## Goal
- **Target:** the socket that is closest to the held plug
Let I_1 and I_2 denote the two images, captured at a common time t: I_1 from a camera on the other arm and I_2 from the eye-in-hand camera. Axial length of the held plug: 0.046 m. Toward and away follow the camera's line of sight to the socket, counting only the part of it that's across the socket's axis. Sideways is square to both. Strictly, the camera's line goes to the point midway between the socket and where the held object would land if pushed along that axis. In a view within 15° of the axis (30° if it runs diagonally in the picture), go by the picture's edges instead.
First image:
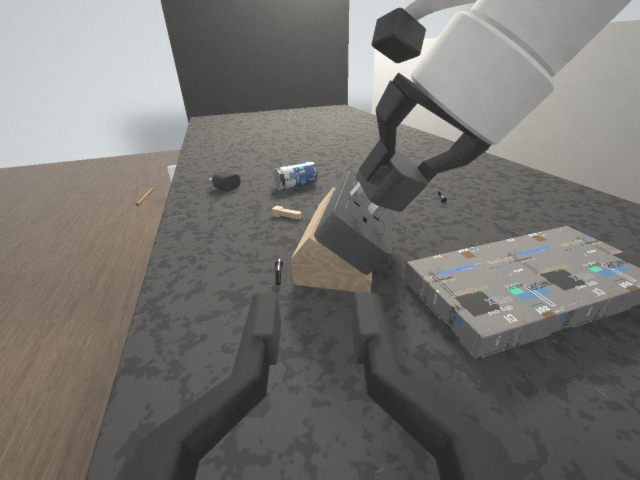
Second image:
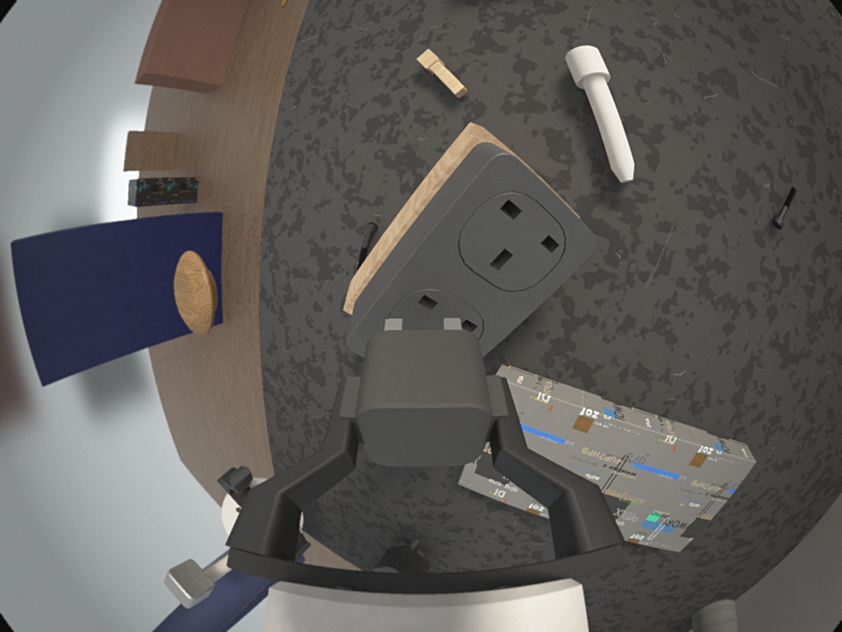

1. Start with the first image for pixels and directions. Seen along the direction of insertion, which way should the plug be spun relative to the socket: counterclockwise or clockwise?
It should be spun clockwise.
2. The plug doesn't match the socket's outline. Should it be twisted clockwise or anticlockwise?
clockwise
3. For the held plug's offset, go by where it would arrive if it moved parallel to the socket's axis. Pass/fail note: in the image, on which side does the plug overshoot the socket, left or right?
Left
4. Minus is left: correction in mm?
5.2 mm
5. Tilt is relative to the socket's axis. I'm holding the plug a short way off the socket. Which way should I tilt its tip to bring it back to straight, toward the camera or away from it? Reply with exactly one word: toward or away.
toward
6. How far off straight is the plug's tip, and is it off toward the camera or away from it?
2°, away from the camera
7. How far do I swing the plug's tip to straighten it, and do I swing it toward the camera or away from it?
2°, toward the camera
